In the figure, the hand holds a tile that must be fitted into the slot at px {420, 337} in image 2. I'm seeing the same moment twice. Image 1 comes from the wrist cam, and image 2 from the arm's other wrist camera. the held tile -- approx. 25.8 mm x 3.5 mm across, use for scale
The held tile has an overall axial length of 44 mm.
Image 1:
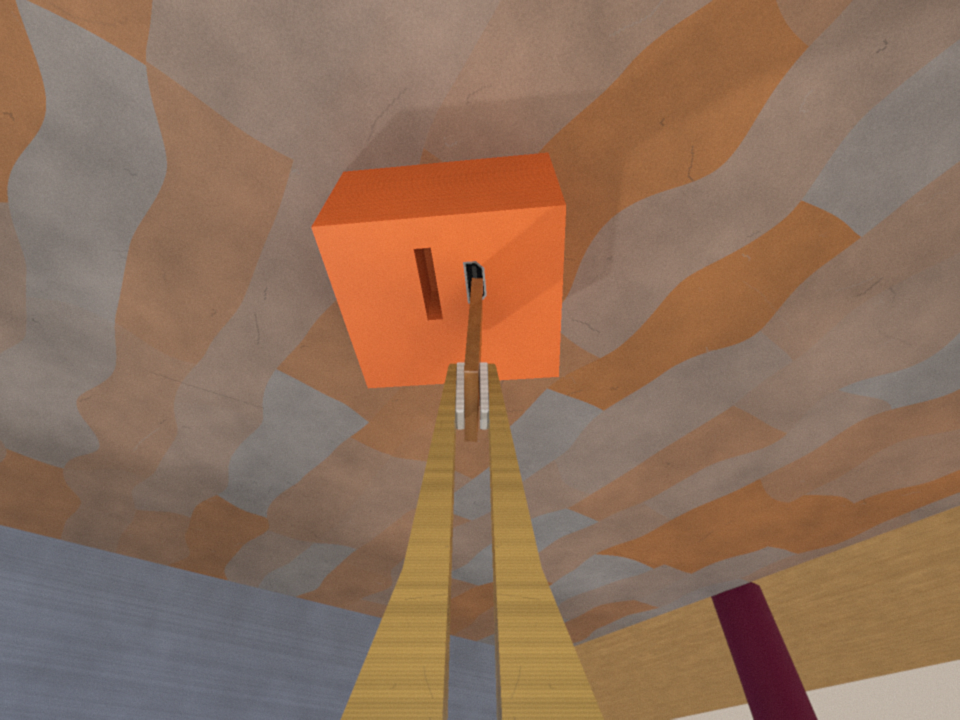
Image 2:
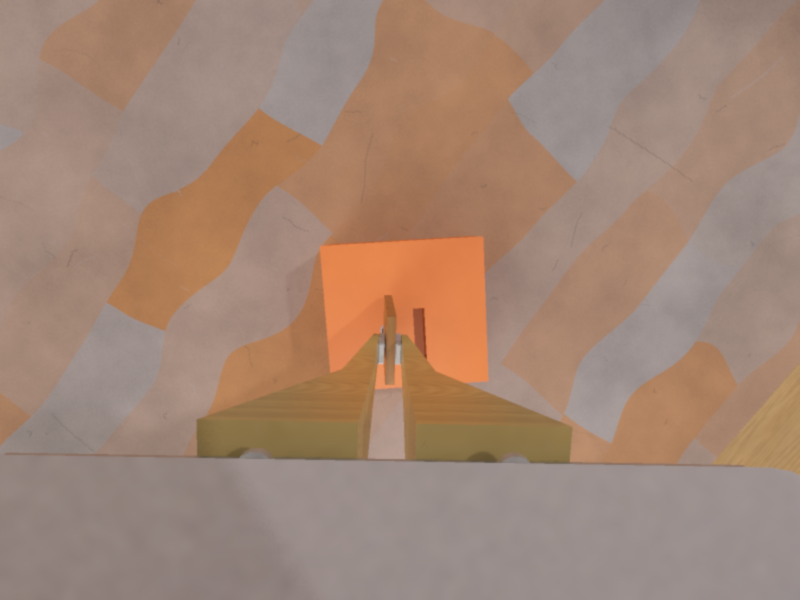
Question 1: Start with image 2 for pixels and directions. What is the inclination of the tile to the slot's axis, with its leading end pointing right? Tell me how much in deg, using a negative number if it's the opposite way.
-2
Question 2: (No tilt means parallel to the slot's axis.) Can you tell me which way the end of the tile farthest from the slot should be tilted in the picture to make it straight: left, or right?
Left
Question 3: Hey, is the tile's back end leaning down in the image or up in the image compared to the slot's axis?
Down
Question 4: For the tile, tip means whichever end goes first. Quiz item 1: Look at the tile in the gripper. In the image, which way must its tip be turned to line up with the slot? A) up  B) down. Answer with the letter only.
B
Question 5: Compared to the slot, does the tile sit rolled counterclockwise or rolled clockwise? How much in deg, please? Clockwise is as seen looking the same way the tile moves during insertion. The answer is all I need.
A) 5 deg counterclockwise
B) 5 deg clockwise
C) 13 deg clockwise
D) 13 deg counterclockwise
B
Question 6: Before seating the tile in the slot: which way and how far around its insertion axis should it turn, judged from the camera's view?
counterclockwise 5°
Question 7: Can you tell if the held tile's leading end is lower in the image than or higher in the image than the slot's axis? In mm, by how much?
Higher, 8 mm
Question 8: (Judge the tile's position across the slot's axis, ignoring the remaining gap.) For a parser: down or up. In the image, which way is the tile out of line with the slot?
up
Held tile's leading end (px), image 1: [477, 312]
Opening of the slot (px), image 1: [429, 286]
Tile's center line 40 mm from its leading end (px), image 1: [471, 398]
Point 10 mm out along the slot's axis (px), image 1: [426, 304]
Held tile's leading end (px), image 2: [387, 322]
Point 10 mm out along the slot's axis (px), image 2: [421, 342]
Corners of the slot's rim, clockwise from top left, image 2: [412, 308], [424, 307], [427, 365], [416, 366]
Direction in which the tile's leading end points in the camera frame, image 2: [-0.08, -0.17, 0.98]
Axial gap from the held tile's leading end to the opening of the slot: 4 mm
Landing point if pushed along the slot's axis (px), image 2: [387, 320]
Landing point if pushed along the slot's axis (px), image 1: [477, 304]
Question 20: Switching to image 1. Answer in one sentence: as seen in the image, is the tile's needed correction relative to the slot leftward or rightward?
Its needed correction is leftward.
